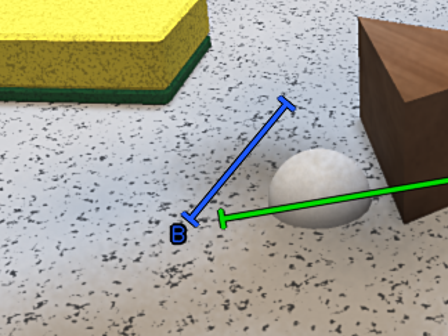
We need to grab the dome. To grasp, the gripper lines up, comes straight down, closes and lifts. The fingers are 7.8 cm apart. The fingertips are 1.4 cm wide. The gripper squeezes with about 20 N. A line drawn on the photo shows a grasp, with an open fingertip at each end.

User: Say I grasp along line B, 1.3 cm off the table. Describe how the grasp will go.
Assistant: The fingers miss it, and close on air.
